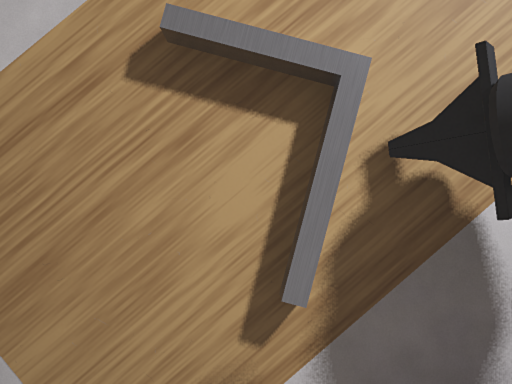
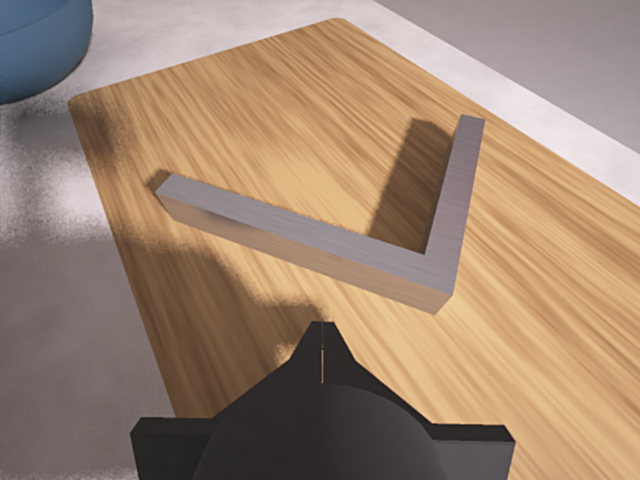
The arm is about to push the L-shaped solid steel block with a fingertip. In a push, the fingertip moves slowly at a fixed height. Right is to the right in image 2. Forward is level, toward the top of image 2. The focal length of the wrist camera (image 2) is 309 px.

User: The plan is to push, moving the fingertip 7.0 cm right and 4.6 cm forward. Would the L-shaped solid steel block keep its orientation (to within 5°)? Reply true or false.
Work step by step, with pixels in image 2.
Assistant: The push goes from [322, 328] to [453, 241].
In image 2, it goes mostly right.
The center of mass is at [366, 218]. Projected to the push's height, it's at [365, 222].
The push's line passes below the center of mass.
Pushing right, below the center of mass, turns it counterclockwise.
Answer: false

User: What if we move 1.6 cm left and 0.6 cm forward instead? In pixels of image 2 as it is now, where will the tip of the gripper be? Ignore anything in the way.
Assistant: [288, 314]
